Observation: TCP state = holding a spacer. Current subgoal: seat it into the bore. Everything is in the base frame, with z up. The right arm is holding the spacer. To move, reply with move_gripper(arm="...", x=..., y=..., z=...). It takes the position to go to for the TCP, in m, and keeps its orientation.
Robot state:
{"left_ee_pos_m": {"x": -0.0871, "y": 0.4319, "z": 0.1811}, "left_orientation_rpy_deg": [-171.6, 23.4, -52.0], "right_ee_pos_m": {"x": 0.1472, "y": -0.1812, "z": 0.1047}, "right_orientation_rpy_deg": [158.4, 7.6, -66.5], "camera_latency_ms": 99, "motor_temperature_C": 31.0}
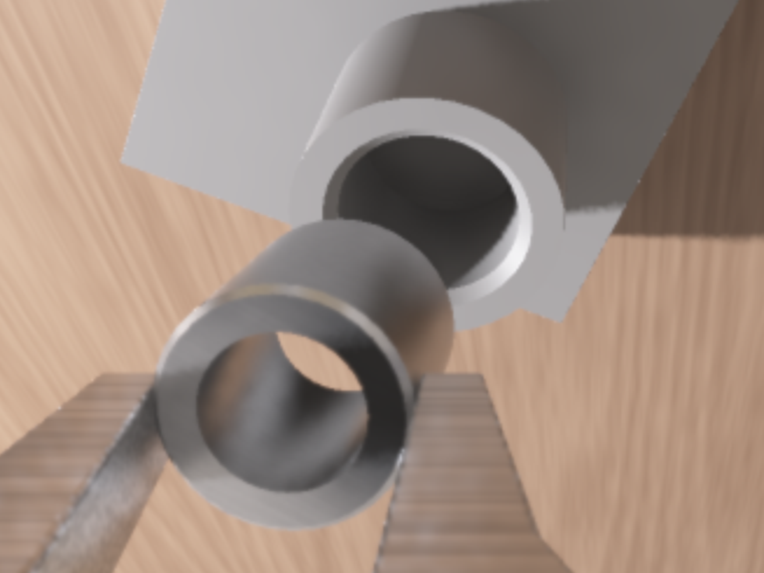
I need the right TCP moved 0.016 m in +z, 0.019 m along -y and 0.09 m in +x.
move_gripper(arm="right", x=0.2372, y=-0.2002, z=0.1207)
